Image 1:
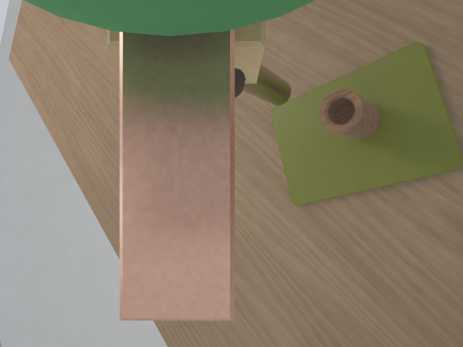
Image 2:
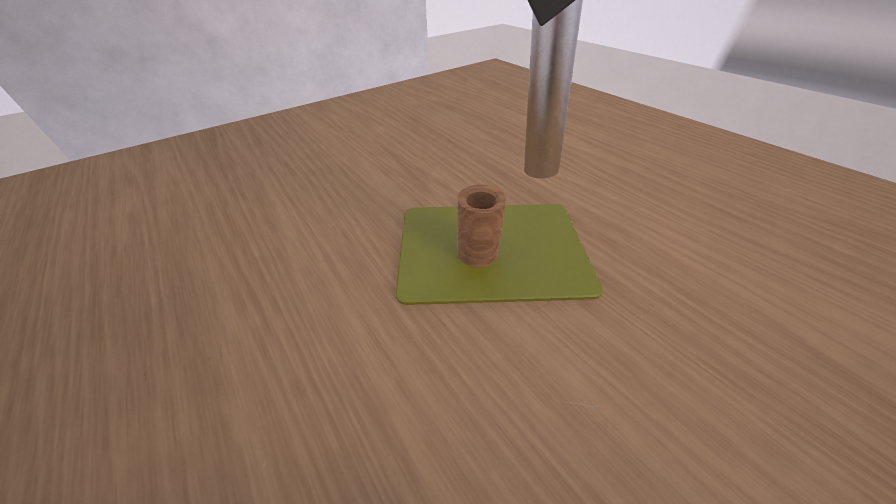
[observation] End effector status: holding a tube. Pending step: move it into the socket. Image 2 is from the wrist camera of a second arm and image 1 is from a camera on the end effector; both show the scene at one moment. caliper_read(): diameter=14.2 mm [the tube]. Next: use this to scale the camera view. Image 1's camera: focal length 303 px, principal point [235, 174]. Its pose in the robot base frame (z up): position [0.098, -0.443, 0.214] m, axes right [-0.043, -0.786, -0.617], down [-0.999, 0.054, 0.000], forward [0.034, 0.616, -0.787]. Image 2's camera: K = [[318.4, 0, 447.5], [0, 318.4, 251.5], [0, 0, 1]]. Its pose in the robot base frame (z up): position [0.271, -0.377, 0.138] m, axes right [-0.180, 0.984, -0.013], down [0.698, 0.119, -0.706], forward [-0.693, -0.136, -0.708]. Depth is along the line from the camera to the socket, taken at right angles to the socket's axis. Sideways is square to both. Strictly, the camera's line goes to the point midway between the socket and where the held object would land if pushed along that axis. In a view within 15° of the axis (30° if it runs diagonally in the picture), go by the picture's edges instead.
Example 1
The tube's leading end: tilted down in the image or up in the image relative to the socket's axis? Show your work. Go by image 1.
Leading end at [279, 92]
20 mm back along its center line: [262, 83]
If it were straight, that would be at [258, 84]
The difference has a component of 2.0 px up in the image
At about 2.1 px/mm, that's 2.0 / 2.1 = 1.0 mm
Its tail end leans asin(1.0 / 20) = 3° that way, so its leading end points down in the image
Answer: down
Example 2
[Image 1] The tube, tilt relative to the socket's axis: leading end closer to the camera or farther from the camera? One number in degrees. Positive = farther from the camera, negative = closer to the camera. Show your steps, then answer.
If it were straight, the tube would be seen about 33° from end-on
It's seen about 28° from end-on
Its tail end leans 33 - 28 = 5° closer to the camera, so its leading end points farther from the camera
Answer: +5
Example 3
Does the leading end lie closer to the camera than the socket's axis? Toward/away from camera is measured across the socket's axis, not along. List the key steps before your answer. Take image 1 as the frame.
Image 1: leading end at [279, 92], socket at [340, 110]
Image 2: leading end at [541, 169], socket at [481, 197]
Let g be the gap along the axis, d the offset away from image 1's camera, and s the offset downward in image 1
s ≈ 4.2 mm
In image 1 it looks 33.6 mm out along the axis: 0.37 g + 0.93 d - 0.03 s = 33.6
In image 2 it looks 13.1 mm out along the axis: 0.82 g - 0.34 d + 0.47 s = 13.1
Solving: g = 24.6 mm, d = 26.5 mm
Answer: no
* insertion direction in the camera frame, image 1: [0.62, 0.00, 0.79]
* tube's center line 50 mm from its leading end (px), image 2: [555, 25]
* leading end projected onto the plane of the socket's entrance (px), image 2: [531, 216]
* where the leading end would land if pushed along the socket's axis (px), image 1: [299, 101]
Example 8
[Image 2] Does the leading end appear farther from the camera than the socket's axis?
no
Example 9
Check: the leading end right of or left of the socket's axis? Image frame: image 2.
right
